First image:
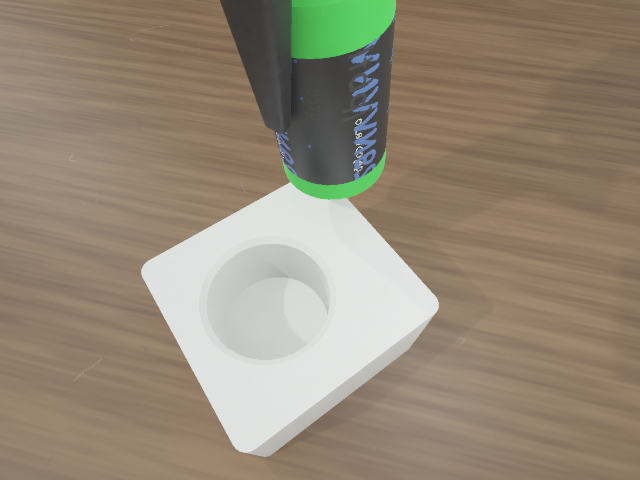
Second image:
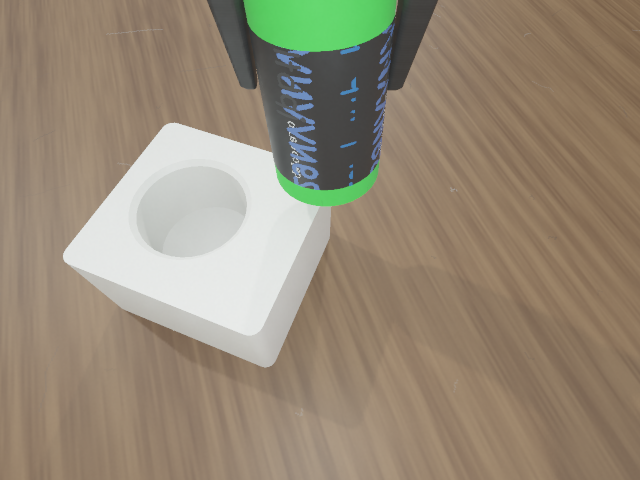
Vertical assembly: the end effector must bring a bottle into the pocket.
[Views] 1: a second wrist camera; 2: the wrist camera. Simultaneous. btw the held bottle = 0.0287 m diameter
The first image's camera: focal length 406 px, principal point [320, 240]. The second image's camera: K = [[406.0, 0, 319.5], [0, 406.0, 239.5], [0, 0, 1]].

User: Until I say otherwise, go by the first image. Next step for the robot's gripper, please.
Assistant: Swing the bottle's rear end 5° right, pivoting on its leading end. Shift the bottle 20.7 mm left and 35.3 mm closer to the camera. Then guide it straight in.
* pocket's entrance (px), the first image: [268, 295]
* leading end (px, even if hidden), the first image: [334, 162]
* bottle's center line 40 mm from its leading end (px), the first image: [322, 33]
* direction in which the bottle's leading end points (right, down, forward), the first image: [0.09, 0.49, 0.86]
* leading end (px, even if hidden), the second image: [327, 171]
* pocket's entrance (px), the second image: [190, 205]
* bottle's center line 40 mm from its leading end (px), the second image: [321, 33]
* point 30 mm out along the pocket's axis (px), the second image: [155, 133]
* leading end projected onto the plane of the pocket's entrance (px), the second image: [326, 191]
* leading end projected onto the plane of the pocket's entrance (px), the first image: [333, 183]
